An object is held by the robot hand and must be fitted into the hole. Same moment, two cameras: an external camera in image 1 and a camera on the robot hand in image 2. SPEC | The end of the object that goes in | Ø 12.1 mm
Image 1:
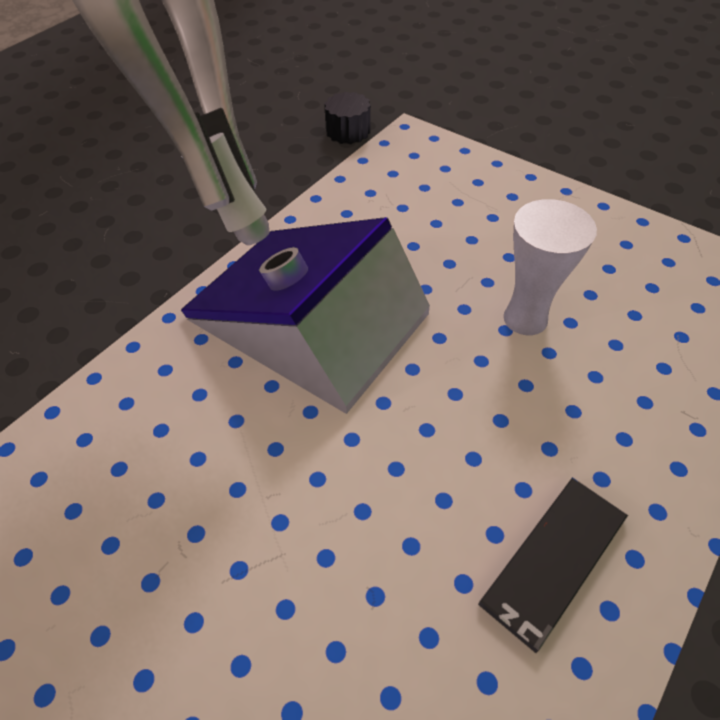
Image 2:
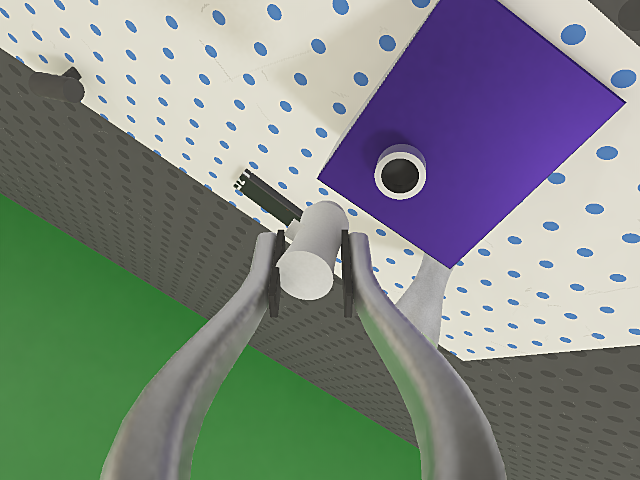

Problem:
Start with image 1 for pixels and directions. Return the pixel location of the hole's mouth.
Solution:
(278, 260)
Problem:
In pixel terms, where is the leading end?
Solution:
(257, 237)
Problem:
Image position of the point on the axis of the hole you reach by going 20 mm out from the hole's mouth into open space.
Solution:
(252, 216)
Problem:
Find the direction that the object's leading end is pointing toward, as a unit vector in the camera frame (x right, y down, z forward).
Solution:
[0.43, 0.76, 0.50]
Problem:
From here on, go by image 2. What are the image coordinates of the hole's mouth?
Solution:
(399, 176)
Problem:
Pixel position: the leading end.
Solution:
(329, 213)
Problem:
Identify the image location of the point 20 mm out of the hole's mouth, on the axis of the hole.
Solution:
(396, 201)
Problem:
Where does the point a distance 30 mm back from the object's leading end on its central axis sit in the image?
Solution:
(308, 265)
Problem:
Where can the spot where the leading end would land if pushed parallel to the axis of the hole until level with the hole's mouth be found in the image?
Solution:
(338, 190)
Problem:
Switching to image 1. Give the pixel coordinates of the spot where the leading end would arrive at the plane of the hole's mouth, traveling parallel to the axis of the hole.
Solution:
(283, 280)
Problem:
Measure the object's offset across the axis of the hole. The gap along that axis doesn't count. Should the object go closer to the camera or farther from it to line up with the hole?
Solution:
Farther
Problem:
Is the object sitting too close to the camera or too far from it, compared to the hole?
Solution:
Too close
